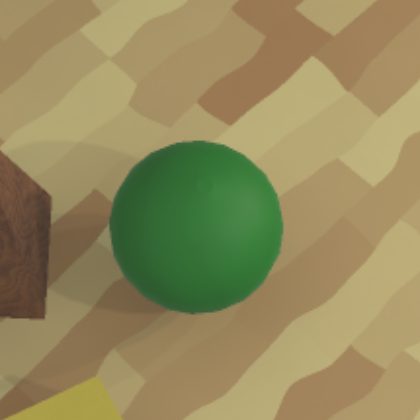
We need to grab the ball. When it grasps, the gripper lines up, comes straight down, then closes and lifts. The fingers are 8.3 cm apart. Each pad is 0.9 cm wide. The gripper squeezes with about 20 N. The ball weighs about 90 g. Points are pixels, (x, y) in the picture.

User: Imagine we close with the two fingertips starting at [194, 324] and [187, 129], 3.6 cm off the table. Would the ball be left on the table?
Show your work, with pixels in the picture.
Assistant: Way in: clear.
The fingers overlap it by 3.0 cm from their tips.
Width at the pads: 6.5 cm
Once gripped, the pads press on it about 10° from head-on.
Weight: about 90 g
Center of mass: [195, 227], 0.2 cm horizontally from the middle of where it's gripped
The pads can hold that.
Answer: No
